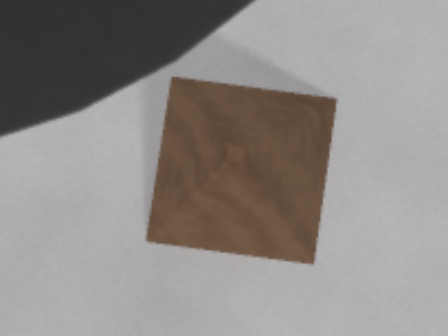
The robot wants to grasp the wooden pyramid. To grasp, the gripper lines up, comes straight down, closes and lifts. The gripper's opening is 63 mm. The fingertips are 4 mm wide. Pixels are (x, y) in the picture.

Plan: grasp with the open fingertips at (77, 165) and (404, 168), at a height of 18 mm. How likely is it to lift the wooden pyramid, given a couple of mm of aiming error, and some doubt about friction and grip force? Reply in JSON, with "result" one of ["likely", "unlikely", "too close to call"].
{"result": "too close to call"}
